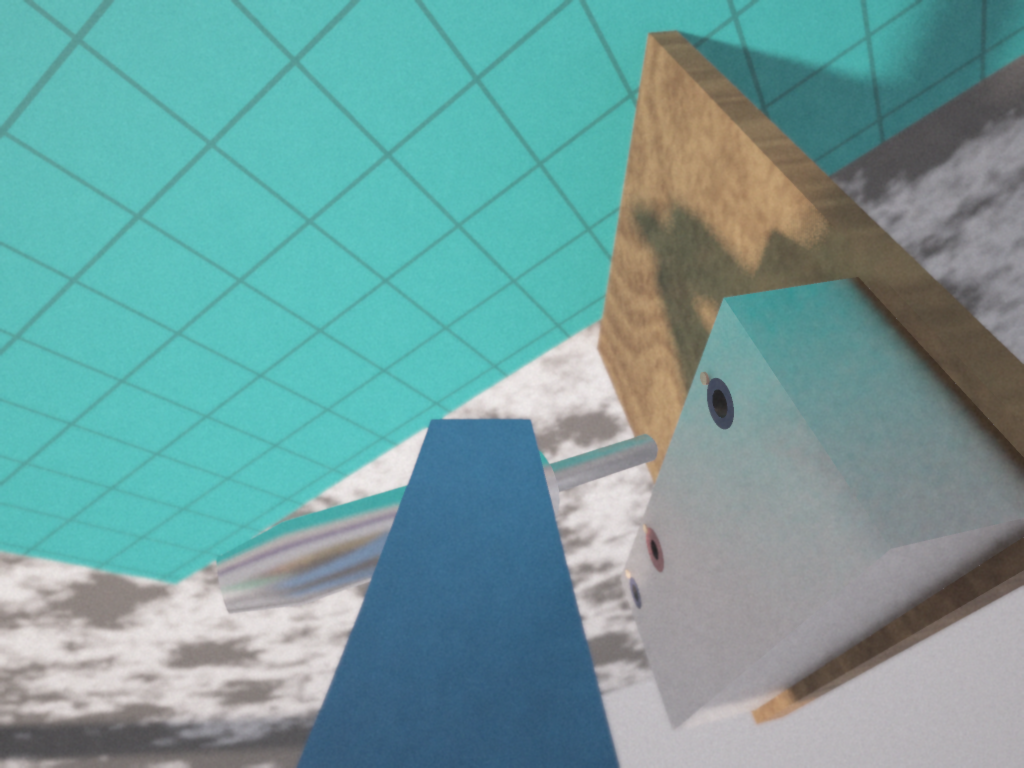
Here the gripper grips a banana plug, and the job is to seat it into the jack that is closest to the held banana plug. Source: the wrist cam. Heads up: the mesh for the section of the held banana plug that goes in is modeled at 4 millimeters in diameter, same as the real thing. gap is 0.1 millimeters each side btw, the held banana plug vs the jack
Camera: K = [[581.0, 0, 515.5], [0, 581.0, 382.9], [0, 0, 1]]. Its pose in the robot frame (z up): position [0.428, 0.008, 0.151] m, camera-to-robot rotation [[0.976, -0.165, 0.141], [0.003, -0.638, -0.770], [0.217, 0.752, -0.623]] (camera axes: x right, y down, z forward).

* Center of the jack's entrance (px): (720, 403)
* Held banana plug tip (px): (651, 446)
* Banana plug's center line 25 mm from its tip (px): (493, 497)
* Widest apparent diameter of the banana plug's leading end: 20 px
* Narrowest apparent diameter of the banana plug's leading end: 11 px
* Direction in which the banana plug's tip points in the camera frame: [0.90, -0.22, 0.39]
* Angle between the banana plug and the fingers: 65°
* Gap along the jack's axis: 11 mm
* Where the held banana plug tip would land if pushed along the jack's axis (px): (721, 433)
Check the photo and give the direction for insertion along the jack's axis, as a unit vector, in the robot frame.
[1.00, 0.00, 0.00]
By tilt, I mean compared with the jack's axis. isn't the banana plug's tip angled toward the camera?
no
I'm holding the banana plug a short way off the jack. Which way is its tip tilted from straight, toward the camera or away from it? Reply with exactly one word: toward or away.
away
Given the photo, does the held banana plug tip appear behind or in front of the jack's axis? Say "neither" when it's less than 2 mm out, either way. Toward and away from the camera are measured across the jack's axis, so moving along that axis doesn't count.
neither
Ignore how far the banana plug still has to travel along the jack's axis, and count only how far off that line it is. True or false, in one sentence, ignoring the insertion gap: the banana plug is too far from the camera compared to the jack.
True, it is too far from the camera.
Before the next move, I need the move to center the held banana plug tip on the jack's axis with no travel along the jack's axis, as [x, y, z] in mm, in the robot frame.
[0.0, 3.6, -2.8]
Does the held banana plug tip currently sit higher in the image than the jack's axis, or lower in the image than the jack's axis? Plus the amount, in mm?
4 mm lower
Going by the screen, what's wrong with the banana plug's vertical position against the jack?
It's low
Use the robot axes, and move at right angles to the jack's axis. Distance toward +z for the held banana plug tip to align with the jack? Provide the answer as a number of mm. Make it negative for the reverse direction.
-3
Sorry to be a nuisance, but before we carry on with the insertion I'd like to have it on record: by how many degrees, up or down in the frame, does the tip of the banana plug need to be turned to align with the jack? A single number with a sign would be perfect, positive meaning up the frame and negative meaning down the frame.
-6°
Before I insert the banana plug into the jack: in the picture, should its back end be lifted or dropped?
Lifted
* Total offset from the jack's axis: 5 mm
